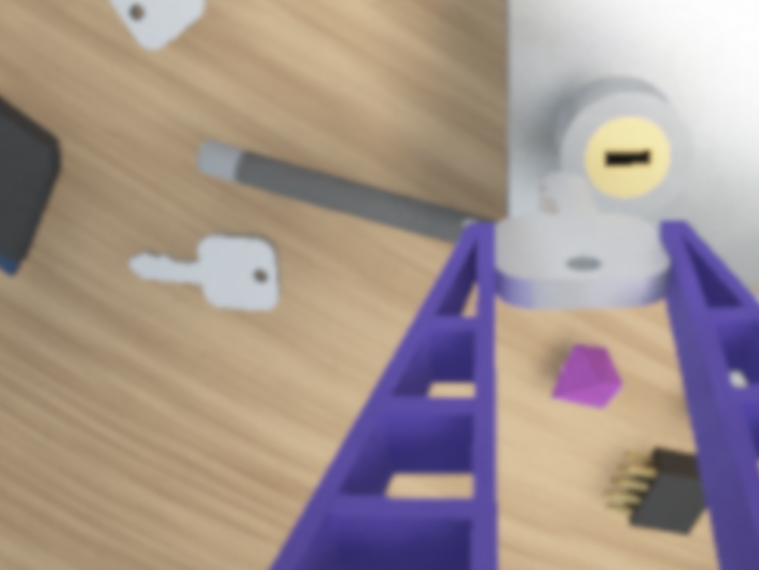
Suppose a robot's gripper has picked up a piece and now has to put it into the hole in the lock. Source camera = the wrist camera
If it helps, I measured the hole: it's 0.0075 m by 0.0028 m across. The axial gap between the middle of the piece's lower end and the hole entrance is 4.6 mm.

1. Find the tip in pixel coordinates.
(558, 180)
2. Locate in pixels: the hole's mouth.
(627, 158)
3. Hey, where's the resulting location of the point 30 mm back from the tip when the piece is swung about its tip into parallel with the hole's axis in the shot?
(579, 277)
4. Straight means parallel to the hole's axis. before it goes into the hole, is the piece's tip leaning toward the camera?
no
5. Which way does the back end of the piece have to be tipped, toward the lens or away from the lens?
Away from the lens
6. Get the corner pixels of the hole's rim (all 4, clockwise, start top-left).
(604, 149), (652, 149), (651, 166), (603, 166)
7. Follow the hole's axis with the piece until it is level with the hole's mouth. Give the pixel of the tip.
(556, 169)
